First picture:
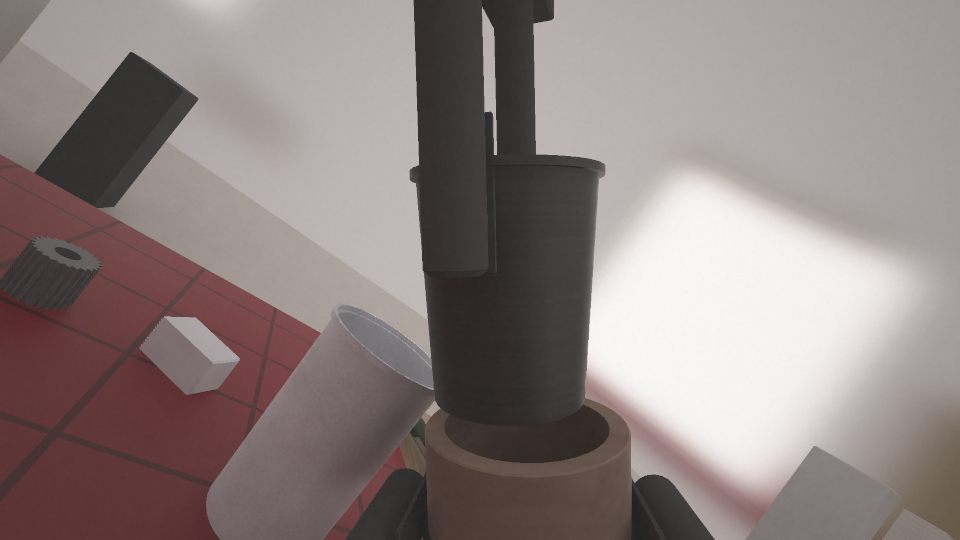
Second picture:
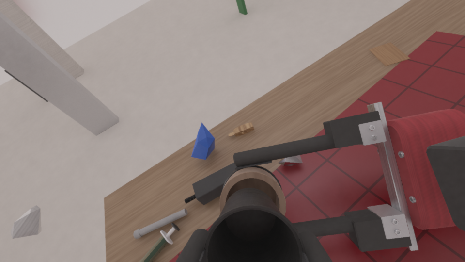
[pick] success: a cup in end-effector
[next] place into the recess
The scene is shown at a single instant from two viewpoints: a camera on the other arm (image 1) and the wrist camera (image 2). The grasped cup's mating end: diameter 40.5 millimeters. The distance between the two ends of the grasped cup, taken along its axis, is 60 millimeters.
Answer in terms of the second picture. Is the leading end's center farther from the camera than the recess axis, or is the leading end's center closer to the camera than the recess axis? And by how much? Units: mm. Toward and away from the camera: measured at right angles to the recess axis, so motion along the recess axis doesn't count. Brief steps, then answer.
The second picture: leading end at (249, 214), recess at (252, 205)
The first picture: leading end at (508, 392), recess at (525, 422)
Let g be the gap along the axis, d the offset away from the second picture's camera, and s the offset to the right in the second picture
s ≈ -1.8 mm
In the second picture it looks 6.7 mm out along the axis: 0.31 g + 0.95 d + 0.02 s = 6.7
In the first picture it looks 7.5 mm out along the axis: 0.92 g + 0.08 d - 0.38 s = 7.5
Solving: g = 7.0 mm, d = 4.8 mm
=> farther, 4.8 mm
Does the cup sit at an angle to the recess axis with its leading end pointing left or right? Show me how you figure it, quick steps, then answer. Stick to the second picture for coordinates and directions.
Leading end at (249, 214)
50 mm back along its center line: (252, 248)
If it were straight, that would be at (249, 249)
The difference has a component of 3.1 px right
At about 1.92 px/mm, that's 3.1 / 1.92 = 1.6 mm
Its rear end leans asin(1.6 / 50) = 2° that way, so its leading end points left
=> left
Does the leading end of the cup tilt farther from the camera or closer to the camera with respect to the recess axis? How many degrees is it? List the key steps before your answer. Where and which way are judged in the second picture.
If it were straight, the cup would be seen about 20° from end-on
It's seen about 19° from end-on
Its rear end leans 20 - 19 = 1° closer to the camera, so its leading end points farther from the camera
=> farther, 1°
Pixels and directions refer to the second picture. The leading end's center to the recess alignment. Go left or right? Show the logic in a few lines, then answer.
Leading end at (249, 214), recess at (252, 205)
Gap along the axis ≈ 7.0 mm
Pushed straight in, it lands at (249, 211)
Its miss has a component of 2.3 px left
Scale that way ≈ 1.25 px/mm
Offset = 2.3 / 1.25 = 1.8 mm
=> right
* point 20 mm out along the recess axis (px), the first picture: (523, 348)
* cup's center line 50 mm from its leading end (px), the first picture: (506, 208)
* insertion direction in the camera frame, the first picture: [0.03, 1.00, 0.05]
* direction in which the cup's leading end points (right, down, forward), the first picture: [0.02, 1.00, 0.09]
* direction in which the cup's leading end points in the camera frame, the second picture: [0.06, 0.05, 1.00]
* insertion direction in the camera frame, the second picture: [0.09, 0.03, 1.00]
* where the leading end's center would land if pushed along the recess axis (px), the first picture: (509, 417)
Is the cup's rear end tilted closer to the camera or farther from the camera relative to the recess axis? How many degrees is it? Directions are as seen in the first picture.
closer, 2°
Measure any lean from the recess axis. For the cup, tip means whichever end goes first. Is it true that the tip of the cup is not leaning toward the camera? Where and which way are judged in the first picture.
Yes
